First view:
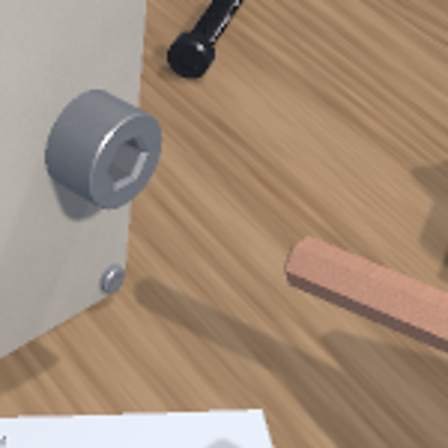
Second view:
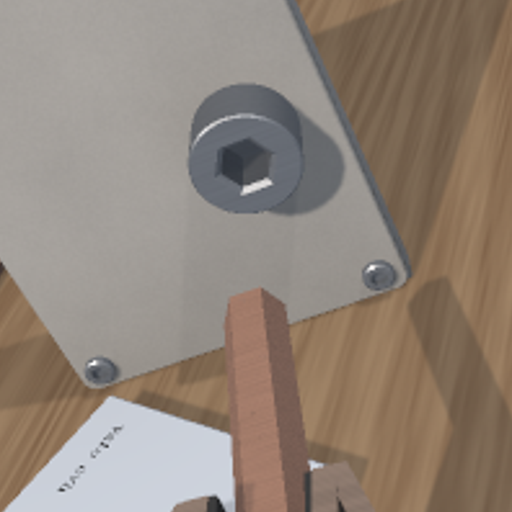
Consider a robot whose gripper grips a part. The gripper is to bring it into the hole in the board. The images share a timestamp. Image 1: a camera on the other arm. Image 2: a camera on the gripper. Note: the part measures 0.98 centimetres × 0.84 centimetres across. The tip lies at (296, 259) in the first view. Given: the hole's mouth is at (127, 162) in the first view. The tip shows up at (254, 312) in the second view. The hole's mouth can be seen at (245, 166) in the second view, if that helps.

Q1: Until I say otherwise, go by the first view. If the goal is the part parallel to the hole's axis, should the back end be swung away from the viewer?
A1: No
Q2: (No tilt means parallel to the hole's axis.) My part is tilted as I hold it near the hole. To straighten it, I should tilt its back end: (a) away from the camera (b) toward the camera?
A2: b
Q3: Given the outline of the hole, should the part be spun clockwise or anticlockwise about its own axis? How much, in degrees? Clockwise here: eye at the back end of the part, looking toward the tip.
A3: Anticlockwise, 4°
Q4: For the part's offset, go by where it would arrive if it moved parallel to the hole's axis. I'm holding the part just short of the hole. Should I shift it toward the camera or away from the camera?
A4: I should shift it toward the camera.
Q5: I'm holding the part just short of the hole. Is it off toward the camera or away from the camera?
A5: It's off away from the camera.
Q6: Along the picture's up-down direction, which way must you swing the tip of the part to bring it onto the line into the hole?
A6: Upward
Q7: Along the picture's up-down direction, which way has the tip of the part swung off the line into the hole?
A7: Downward
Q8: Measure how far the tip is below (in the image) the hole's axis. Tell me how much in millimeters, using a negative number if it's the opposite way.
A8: 0.5
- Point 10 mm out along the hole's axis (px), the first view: (165, 183)
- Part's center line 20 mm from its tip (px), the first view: (389, 298)
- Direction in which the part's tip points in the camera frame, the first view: [-0.78, -0.34, 0.53]
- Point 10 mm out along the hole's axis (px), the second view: (245, 195)
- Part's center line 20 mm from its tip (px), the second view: (262, 392)
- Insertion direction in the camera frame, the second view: [0.00, -0.54, 0.84]
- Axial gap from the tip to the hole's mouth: 41.7 mm
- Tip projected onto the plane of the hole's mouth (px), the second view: (254, 171)
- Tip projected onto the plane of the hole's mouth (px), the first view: (130, 167)
